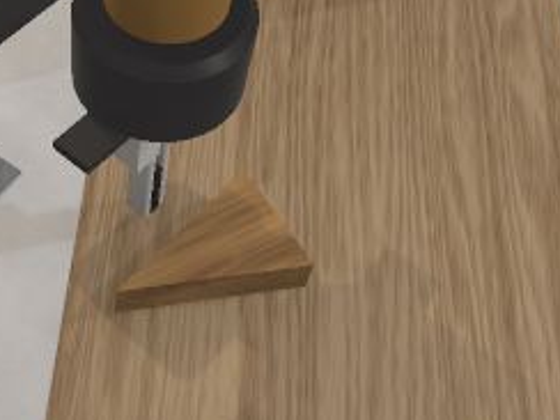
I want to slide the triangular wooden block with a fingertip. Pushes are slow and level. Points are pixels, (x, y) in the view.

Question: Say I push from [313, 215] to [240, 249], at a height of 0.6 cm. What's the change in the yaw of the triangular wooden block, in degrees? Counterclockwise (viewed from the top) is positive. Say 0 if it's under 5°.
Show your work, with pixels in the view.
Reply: In the view, it goes mostly left.
The center of mass is at [223, 251]. Projected to the push's height, it's at [221, 256].
The push's line passes through the center of mass.
Pushing left, through the center of mass, slides it with almost no turn.
Answer: 0
